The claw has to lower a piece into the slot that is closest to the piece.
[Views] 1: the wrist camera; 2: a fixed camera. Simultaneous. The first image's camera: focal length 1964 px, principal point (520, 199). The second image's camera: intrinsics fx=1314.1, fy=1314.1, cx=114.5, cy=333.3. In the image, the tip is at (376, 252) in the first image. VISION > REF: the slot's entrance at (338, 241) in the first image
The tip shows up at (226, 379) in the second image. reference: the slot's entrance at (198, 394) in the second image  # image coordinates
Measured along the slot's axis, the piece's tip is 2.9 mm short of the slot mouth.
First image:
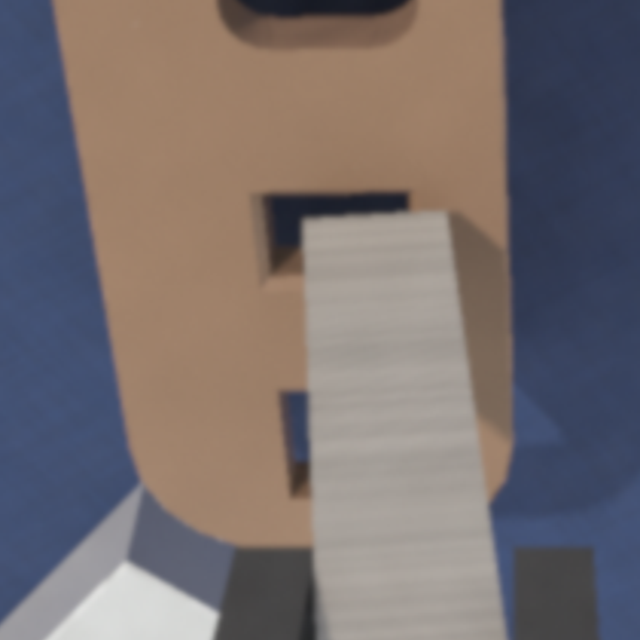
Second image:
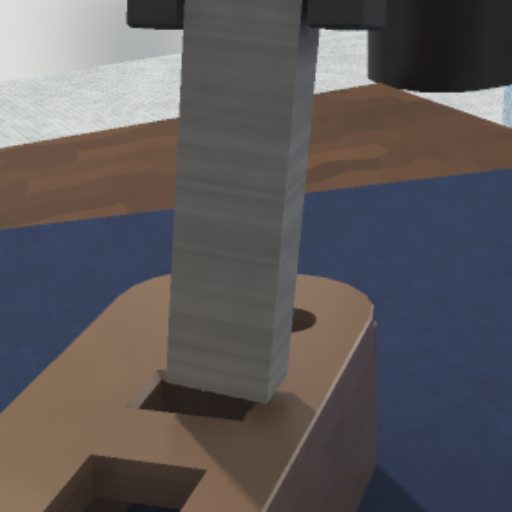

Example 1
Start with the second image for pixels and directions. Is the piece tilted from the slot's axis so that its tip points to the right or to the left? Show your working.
Tip at (226, 379)
50 mm back along its center line: (250, 59)
If it were straight, that would be at (212, 57)
The difference has a component of 37.7 px to the right
At about 7.22 px/mm, that's 37.7 / 7.22 = 5.2 mm
Its tail end leans asin(5.2 / 50) = 6° that way, so its tip points to the left
So: Left
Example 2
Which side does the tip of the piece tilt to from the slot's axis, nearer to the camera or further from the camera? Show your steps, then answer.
If it were straight, the piece would be seen about 64° from end-on
It's seen about 63° from end-on
Its tail end leans 64 - 63 = 1° nearer to the camera, so its tip points further from the camera
So: Further
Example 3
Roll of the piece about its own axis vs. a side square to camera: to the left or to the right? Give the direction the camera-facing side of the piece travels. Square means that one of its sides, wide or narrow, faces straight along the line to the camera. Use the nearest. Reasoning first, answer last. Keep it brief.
Across its tip, its midline runs from (178, 368) to (277, 390)
Square to the camera, that would run from (174, 375) to (279, 383)
So it's rolled about 17° to the left
So: Left
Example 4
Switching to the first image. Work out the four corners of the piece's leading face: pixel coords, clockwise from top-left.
(302, 217), (445, 208), (447, 286), (308, 295)
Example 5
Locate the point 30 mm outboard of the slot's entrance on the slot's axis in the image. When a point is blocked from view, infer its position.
(316, 410)
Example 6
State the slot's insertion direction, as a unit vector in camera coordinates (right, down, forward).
[0.00, -0.56, 0.83]
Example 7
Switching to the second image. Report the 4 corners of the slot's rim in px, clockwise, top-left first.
(160, 373), (261, 383), (239, 416), (134, 404)
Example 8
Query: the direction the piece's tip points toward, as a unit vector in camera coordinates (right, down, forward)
[-0.03, 0.90, 0.43]
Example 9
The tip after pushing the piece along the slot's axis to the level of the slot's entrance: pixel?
(227, 396)
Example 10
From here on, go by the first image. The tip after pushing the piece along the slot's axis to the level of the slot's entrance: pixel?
(378, 237)
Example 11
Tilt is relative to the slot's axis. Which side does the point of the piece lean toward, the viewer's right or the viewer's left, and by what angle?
The viewer's left, 6°
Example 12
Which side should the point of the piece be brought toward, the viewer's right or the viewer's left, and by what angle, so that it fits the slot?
The viewer's right, 6°
